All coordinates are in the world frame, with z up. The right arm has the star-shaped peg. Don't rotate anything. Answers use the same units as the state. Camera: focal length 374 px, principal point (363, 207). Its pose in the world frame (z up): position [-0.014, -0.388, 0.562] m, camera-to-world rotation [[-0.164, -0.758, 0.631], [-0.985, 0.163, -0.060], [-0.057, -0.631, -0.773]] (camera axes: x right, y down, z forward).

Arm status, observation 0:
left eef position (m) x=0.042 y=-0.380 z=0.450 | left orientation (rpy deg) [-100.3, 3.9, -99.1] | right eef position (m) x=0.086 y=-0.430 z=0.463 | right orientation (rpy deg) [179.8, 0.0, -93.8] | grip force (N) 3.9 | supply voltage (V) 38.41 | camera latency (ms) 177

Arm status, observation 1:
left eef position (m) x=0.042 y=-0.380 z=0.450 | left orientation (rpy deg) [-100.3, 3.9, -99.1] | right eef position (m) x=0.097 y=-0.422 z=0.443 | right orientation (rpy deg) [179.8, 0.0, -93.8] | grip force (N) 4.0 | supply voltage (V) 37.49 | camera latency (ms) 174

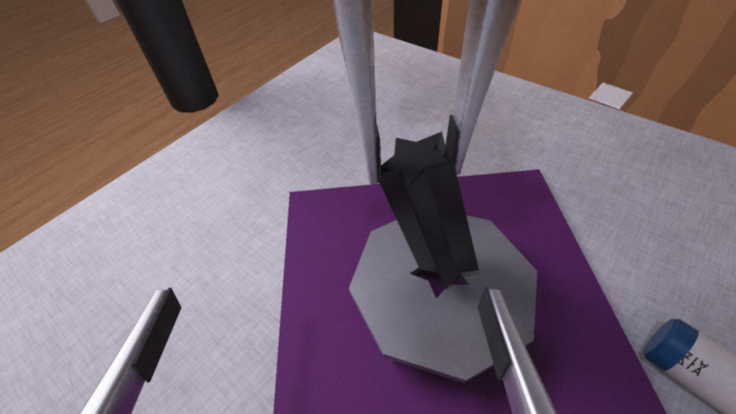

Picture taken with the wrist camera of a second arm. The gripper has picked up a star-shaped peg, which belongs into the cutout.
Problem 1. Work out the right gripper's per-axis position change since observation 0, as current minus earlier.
x=0.011 y=0.008 z=-0.020
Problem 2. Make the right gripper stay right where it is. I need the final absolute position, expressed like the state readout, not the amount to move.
x=0.097 y=-0.422 z=0.443
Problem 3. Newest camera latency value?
174 ms
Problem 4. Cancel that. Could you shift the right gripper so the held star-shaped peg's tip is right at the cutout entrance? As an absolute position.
x=0.097 y=-0.418 z=0.434
